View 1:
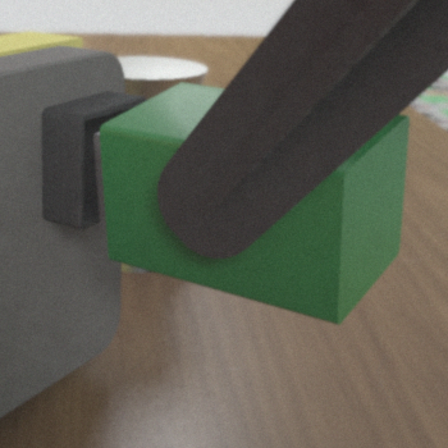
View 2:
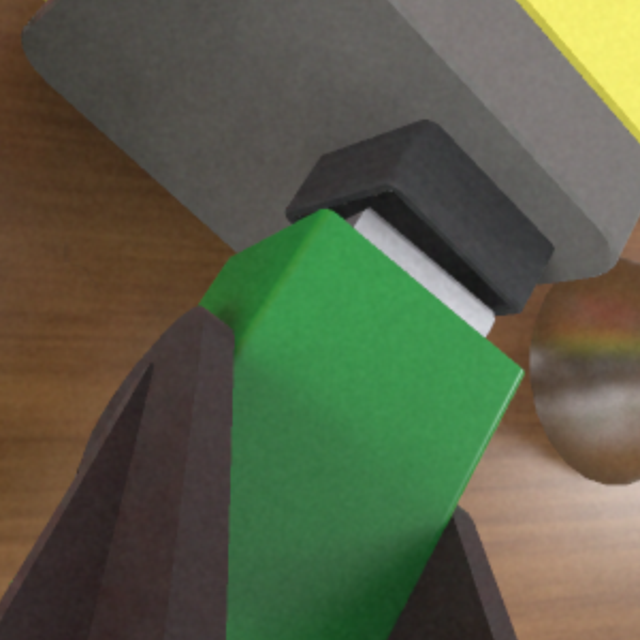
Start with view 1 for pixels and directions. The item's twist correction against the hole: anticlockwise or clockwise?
The twist correction is clockwise.
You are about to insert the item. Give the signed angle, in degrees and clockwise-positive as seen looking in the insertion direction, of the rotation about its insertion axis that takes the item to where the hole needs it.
+7.7°
